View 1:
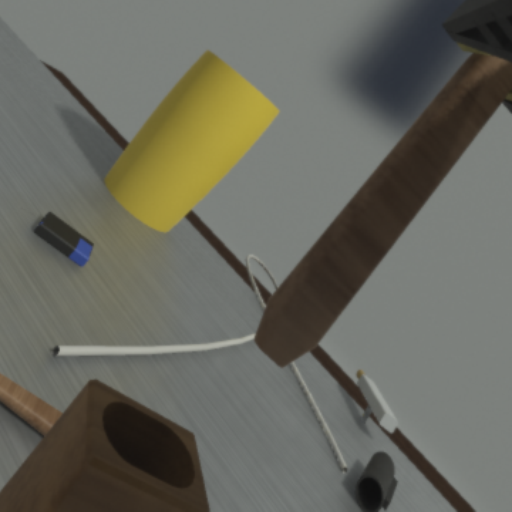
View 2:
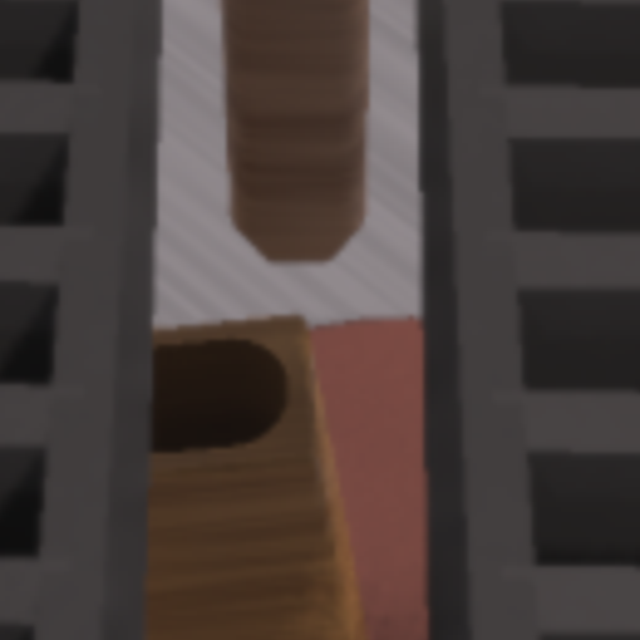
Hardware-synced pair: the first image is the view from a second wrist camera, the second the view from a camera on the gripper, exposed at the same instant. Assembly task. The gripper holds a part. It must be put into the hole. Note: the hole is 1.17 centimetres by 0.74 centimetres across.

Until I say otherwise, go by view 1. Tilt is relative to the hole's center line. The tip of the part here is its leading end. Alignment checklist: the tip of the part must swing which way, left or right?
right

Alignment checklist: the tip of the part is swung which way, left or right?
left

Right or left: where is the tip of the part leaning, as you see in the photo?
left

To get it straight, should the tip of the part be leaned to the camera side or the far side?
Lean it 4° to the far side.

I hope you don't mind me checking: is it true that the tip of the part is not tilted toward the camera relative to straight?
No

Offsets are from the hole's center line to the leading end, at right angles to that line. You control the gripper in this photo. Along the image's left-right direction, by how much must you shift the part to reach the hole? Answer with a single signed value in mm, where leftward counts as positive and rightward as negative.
+4 mm

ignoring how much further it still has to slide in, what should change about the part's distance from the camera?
make it closer

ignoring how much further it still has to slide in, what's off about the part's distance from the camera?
it's too far

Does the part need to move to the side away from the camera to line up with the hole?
No
